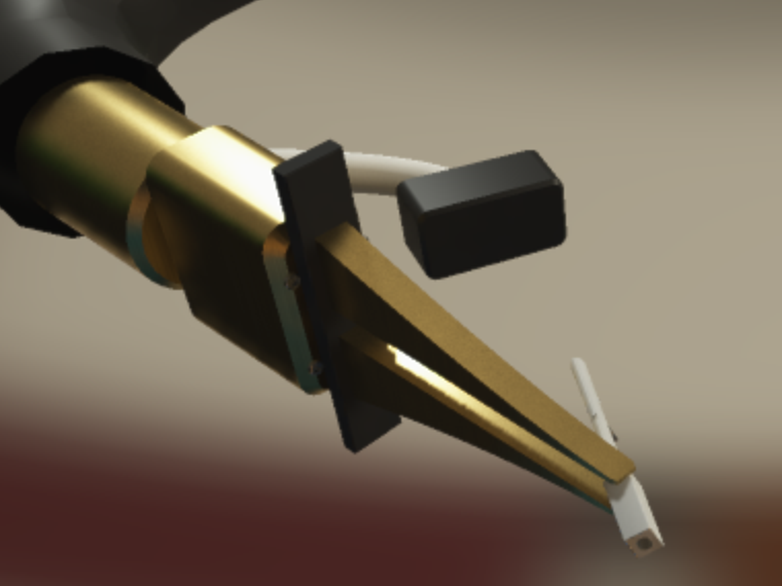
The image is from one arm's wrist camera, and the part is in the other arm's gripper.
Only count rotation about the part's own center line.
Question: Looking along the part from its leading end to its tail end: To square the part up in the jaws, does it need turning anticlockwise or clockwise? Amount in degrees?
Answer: Clockwise, 23°
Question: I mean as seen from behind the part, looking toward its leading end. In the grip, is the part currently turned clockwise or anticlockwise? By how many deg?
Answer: Clockwise, 23°
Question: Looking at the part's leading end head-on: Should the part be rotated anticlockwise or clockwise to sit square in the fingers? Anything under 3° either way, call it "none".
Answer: Clockwise
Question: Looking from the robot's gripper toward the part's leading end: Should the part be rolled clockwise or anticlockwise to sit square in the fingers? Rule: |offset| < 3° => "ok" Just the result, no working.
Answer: Anticlockwise
